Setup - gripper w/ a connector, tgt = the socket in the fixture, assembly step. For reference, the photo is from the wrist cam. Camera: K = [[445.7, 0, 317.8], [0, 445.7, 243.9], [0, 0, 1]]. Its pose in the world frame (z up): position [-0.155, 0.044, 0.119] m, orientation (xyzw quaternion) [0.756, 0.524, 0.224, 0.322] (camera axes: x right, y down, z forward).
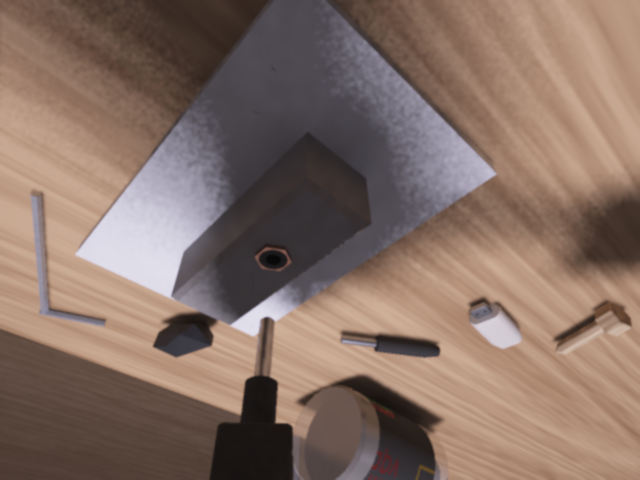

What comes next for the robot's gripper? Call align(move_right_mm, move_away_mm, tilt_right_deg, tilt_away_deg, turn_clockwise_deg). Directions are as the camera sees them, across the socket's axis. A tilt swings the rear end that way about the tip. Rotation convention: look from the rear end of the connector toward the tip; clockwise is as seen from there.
align(0.0, 0.0, 0, 0, 0)

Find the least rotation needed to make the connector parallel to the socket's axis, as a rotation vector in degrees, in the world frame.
[0, 0, 0]

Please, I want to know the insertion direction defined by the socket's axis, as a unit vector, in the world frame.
[0.00, 0.00, -1.00]

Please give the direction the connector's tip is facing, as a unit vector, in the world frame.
[0.00, 0.00, -1.00]

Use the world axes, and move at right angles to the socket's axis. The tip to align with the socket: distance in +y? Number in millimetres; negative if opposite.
0.0

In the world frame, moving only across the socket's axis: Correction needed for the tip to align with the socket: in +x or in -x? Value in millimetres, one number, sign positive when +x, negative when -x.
0.0
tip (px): (267, 319)
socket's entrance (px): (273, 259)
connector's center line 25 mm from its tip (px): (258, 412)
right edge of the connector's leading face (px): (272, 319)
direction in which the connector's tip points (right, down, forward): [0.00, -0.72, 0.69]
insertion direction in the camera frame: [0.00, -0.72, 0.69]
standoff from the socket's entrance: 21.3 mm
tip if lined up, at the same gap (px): (267, 319)
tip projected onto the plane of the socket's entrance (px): (273, 259)
